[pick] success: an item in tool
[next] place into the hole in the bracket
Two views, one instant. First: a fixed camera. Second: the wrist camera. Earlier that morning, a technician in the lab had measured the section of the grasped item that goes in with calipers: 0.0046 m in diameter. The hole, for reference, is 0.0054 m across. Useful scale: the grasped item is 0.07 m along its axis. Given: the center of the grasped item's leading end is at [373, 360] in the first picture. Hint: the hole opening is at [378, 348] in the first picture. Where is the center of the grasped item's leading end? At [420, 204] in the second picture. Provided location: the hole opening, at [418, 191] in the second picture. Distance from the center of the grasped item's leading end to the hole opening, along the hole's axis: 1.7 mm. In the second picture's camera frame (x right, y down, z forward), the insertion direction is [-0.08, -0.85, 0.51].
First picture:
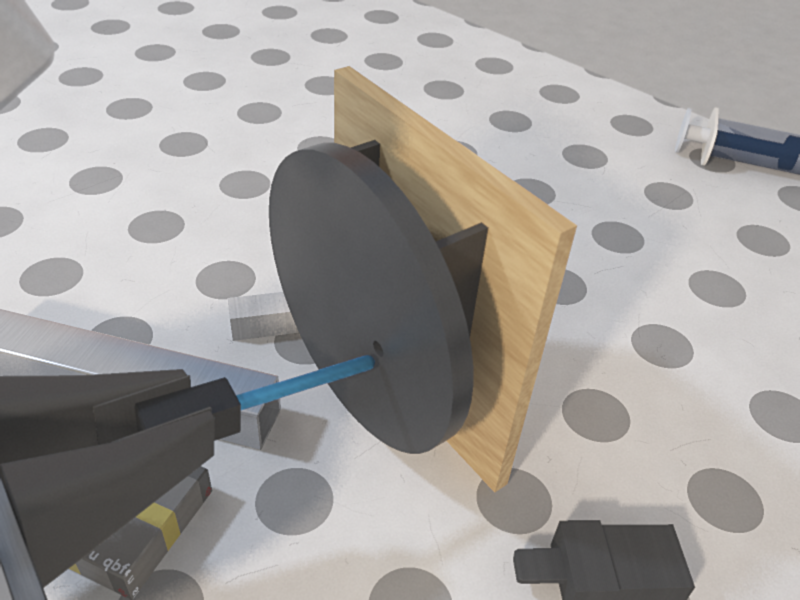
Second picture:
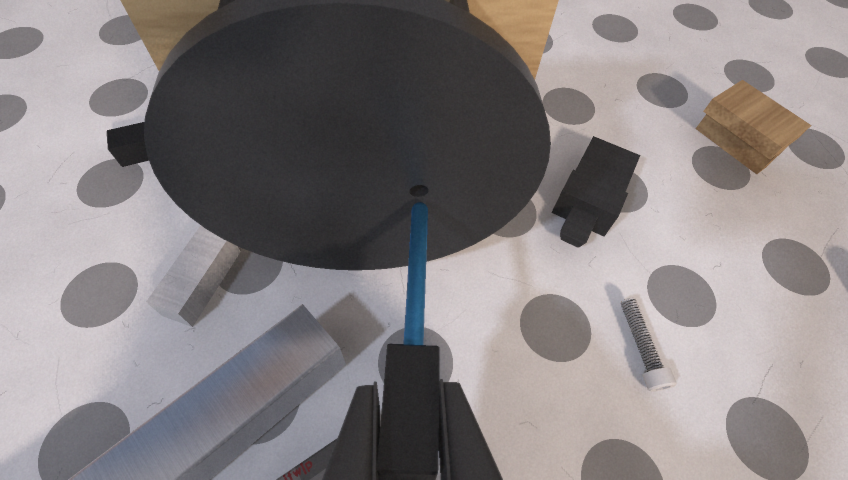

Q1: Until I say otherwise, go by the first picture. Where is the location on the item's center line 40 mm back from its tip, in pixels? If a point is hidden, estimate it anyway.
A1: [250, 399]
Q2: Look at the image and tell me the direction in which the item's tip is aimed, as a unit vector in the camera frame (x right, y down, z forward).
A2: [0.85, -0.24, 0.47]
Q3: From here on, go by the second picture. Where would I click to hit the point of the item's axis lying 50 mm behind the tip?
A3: [411, 377]
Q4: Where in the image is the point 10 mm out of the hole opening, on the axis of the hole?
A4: [421, 221]
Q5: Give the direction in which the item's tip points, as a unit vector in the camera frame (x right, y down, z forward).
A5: [0.03, -0.80, 0.59]
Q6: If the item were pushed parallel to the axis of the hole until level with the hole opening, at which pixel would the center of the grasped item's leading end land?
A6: [419, 199]
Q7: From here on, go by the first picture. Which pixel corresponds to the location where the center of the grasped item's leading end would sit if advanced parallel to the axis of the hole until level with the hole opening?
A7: [378, 358]
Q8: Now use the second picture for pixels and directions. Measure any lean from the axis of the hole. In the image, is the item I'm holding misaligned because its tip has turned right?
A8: Yes
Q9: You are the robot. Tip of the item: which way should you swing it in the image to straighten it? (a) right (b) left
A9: b
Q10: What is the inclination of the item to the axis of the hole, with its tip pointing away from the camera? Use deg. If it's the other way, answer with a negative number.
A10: 6
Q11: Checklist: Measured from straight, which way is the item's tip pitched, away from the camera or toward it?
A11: The tip is pitched 6° away from the camera.
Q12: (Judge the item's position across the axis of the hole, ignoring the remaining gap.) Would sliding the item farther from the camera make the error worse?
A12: Yes
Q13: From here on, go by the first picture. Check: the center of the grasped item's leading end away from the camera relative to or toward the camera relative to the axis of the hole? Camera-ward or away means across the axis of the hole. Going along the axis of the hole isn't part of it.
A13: Away
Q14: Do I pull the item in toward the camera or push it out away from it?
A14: Pull it in toward the camera, 2.9 mm.
